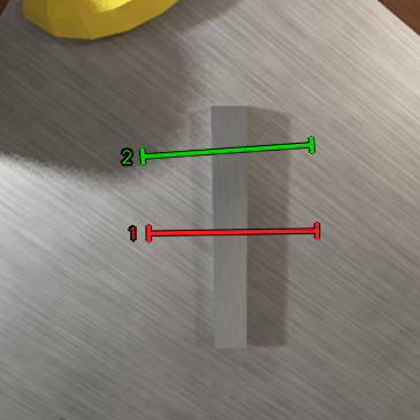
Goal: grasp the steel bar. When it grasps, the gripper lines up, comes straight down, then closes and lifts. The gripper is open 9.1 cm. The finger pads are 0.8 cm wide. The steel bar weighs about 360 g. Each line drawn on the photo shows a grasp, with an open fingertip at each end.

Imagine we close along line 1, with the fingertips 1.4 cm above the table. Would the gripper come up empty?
No
